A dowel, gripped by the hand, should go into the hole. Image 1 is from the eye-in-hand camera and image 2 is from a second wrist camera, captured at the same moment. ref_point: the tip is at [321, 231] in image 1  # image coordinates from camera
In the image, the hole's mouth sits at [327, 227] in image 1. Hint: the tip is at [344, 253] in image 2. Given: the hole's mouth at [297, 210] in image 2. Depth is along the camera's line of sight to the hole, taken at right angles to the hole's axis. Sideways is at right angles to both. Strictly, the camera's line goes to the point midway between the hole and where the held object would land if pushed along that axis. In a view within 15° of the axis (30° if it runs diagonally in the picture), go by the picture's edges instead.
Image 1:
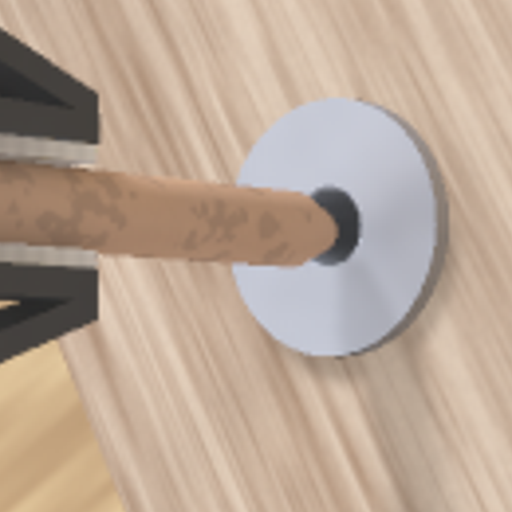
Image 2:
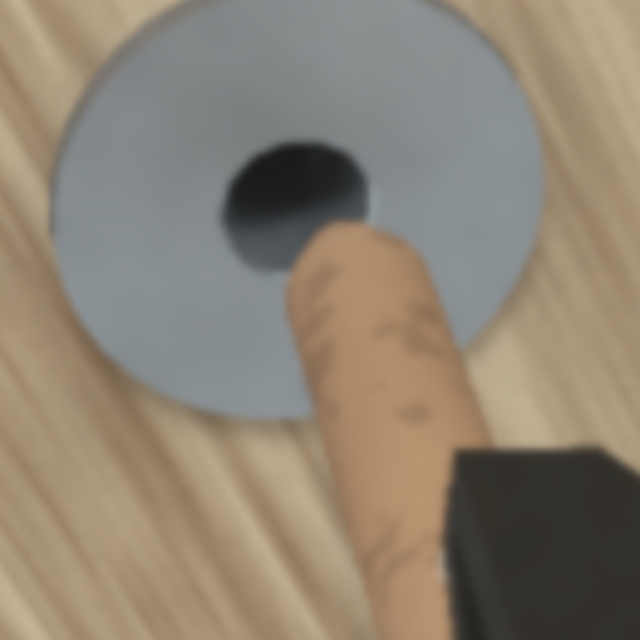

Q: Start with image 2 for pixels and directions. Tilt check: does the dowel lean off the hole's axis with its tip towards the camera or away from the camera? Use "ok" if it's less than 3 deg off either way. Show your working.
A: Tip at [344, 253]
20 mm back along its center line: [430, 515]
If it were straight, that would be at [440, 519]
The difference has a component of 7.0 px towards the camera
At about 23.0 px/mm, that's 7.0 / 23.0 = 0.3 mm
Its back end leans asin(0.3 / 20) = 1° that way, so its tip points away from the camera
Final answer: ok
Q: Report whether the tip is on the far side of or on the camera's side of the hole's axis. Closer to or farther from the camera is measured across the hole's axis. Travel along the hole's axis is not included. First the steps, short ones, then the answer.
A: Image 2: tip at [344, 253], hole at [297, 210]
Image 1: tip at [321, 231], hole at [327, 227]
Let g be the gap along the axis, d the offset away from image 2's camera, and s the offset to the right in image 2
s ≈ 1.2 mm
In image 2 it looks 2.3 mm out along the axis: 0.49 g + 0.87 d - 0.01 s = 2.3
In image 1 it looks 0.5 mm out along the axis: 0.61 g - 0.36 d - 0.71 s = 0.5
Solving: g = 2.8 mm, d = 1.1 mm
Final answer: far side
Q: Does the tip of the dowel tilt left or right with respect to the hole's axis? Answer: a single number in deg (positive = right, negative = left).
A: 1
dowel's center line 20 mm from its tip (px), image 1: [143, 216]
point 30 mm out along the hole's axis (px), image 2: [439, 624]
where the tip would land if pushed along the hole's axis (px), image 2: [332, 221]
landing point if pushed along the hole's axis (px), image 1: [343, 233]
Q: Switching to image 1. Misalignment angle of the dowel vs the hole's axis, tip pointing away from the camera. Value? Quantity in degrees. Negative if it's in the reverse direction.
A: -1
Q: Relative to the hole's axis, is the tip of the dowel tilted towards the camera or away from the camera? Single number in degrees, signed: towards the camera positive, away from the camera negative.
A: 1
